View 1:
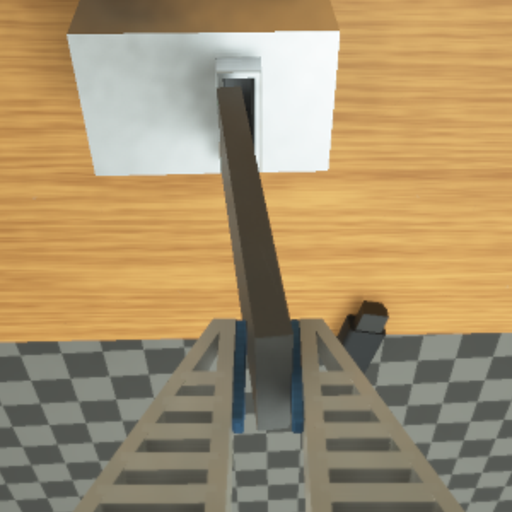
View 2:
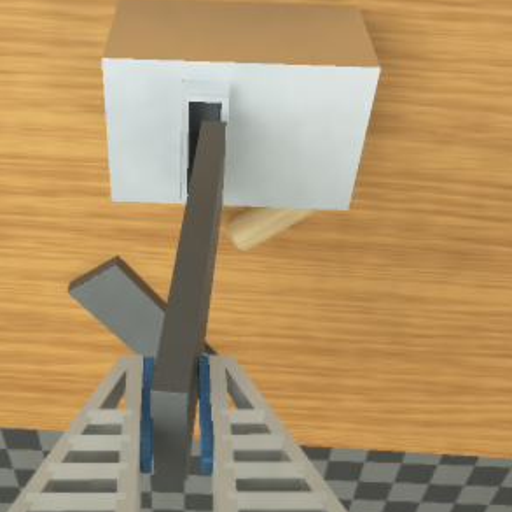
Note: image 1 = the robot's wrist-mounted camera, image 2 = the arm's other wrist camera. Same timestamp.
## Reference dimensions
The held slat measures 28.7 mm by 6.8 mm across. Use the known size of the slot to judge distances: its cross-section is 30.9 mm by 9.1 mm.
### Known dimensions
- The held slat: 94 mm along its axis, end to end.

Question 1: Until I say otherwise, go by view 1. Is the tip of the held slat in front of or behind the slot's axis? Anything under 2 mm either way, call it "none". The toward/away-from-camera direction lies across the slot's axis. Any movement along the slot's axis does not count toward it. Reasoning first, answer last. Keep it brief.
View 1: tip at [230, 131], slot at [240, 125]
View 2: tip at [212, 165], slot at [203, 151]
Let g be the gap along the axis, d the offset away from view 1's camera, and s the offset to the right in view 1
s ≈ -2.8 mm
In view 1 it looks 1.6 mm out along the axis: 0.52 g + 0.86 d + 0.01 s = 1.6
In view 2 it looks 4.0 mm out along the axis: 0.52 g - 0.85 d + 0.01 s = 4.0
Solving: g = 5.5 mm, d = -1.4 mm
=> none

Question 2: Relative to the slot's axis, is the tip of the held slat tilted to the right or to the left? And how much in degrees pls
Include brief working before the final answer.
Tip at [230, 131]
50 mm back along its center line: [249, 240]
If it were straight, that would be at [233, 243]
The difference has a component of 15.5 px to the right
At about 4.19 px/mm, that's 15.5 / 4.19 = 3.7 mm
Its tail end leans asin(3.7 / 50) = 4° that way, so its tip points to the left
=> 4 degrees left

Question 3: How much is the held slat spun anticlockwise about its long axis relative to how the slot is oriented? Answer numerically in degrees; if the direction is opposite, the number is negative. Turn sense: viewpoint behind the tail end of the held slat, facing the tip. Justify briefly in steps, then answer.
Across its tip, its midline runs from [219, 132] to [242, 130]
Matched to the slot, that would run from [219, 132] to [242, 131]
So it's rolled about 1° anticlockwise
=> +1
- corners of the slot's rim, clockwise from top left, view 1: [223, 78], [254, 77], [255, 168], [226, 168]
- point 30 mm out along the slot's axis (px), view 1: [242, 184]
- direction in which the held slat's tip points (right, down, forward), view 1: [-0.13, -0.68, 0.73]
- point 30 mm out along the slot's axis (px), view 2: [200, 213]
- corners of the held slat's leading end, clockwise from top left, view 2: [201, 119], [226, 121], [222, 207], [199, 205]
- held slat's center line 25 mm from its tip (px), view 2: [204, 219]
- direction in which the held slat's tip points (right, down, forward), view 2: [0.12, -0.70, 0.70]
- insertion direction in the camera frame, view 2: [0.04, -0.70, 0.71]
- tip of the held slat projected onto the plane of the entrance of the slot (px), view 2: [212, 155]
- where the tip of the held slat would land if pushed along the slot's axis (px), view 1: [230, 122]
